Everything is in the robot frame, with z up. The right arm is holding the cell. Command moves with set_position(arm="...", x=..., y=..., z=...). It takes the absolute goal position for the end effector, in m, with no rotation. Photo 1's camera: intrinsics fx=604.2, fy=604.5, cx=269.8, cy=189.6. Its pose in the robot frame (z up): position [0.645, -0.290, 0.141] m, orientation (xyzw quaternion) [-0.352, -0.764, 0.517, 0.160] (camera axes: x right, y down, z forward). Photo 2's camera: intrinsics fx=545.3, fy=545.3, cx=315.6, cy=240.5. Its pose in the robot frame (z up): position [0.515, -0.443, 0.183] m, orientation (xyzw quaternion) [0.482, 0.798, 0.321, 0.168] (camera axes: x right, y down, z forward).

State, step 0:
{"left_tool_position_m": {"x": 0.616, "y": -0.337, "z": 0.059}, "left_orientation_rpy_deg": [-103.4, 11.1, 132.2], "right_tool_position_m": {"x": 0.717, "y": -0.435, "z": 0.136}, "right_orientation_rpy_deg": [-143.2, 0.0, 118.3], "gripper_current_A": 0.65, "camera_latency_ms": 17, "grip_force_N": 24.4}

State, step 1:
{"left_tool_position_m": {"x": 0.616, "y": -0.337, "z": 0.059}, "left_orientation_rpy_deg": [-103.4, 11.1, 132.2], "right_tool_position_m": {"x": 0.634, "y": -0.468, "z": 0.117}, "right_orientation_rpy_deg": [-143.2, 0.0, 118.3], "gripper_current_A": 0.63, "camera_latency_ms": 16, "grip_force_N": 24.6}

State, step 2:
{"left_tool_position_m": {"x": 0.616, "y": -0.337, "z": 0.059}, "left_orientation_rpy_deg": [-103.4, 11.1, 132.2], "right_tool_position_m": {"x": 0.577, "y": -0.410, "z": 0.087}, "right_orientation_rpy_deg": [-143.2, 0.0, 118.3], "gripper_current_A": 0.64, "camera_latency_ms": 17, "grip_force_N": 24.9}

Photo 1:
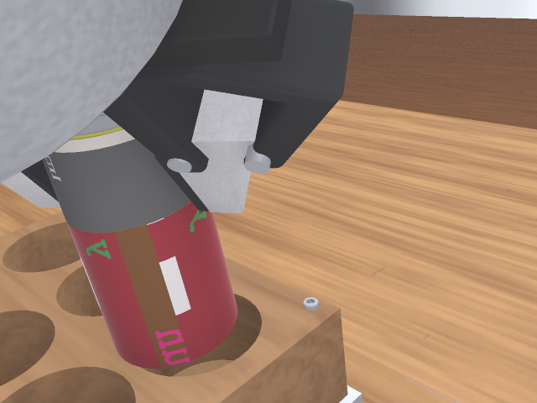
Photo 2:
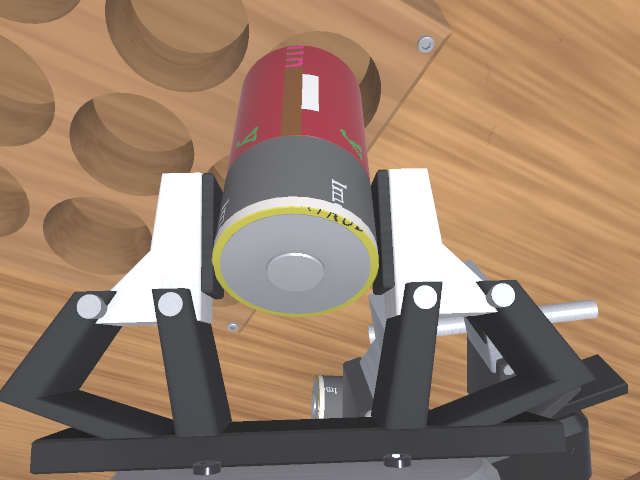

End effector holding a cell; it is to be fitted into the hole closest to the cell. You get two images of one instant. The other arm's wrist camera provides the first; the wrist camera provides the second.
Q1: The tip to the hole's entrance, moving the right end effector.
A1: set_position(arm="right", x=0.574, y=-0.406, z=0.085)
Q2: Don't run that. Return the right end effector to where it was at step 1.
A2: set_position(arm="right", x=0.634, y=-0.468, z=0.117)
